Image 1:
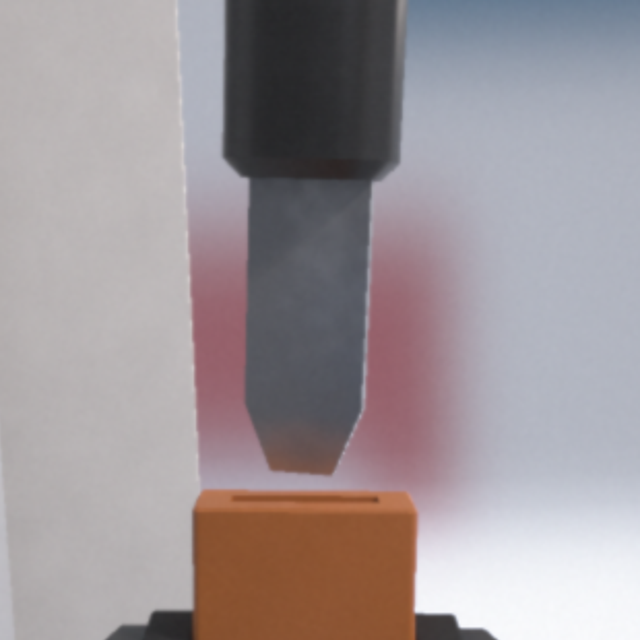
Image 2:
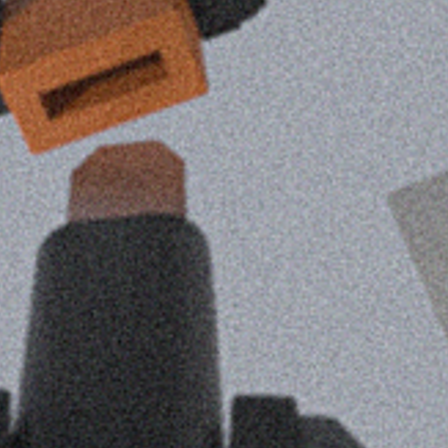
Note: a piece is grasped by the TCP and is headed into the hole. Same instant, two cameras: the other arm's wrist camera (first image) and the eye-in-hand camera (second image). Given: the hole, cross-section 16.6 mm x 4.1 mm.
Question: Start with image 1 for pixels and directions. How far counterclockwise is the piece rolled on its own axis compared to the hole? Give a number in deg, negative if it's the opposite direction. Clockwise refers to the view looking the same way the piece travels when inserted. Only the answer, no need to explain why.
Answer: -14
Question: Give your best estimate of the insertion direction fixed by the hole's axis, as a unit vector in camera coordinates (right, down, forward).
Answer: [-0.01, 0.98, 0.21]
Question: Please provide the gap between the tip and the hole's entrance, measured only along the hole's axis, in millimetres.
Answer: 2 mm
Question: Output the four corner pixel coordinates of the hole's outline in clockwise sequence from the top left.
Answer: x=232, y=495, x=377, y=496, x=379, y=502, x=230, y=501
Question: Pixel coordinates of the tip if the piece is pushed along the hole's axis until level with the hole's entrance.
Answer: x=301, y=486
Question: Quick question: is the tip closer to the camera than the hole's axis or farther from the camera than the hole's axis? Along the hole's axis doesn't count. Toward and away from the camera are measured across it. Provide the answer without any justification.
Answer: farther
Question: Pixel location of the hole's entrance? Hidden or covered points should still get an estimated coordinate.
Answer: x=304, y=498
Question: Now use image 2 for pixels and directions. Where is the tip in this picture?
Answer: x=129, y=145
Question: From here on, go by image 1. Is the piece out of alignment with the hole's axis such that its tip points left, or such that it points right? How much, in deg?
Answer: left, 1 degree
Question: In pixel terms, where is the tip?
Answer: x=301, y=472
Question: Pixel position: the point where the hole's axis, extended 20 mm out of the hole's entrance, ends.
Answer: x=306, y=318
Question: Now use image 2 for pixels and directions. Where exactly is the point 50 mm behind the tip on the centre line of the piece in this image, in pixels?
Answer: x=123, y=347
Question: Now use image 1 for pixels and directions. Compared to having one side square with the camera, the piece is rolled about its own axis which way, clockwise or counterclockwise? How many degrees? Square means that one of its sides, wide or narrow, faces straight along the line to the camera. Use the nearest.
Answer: clockwise, 14 degrees
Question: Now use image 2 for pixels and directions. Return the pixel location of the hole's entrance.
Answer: x=103, y=86
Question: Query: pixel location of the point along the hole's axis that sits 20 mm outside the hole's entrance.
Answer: x=106, y=157
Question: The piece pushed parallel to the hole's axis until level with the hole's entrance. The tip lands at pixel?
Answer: x=128, y=139
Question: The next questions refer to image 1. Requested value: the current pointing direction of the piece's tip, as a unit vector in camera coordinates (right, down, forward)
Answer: [-0.03, 0.97, 0.26]
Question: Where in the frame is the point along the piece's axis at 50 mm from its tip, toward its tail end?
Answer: x=316, y=19
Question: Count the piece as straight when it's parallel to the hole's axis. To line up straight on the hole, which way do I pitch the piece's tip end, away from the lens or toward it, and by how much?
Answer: Toward the lens, 3°
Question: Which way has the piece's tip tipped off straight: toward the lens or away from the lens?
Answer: Away from the lens, by 3°.
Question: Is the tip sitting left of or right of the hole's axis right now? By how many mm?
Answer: 0 mm
